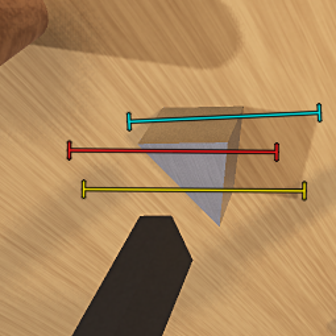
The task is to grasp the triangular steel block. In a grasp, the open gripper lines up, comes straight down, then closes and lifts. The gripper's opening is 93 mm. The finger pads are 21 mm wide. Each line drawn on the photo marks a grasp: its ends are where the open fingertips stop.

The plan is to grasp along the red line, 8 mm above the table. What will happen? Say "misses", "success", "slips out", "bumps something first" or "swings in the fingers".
success
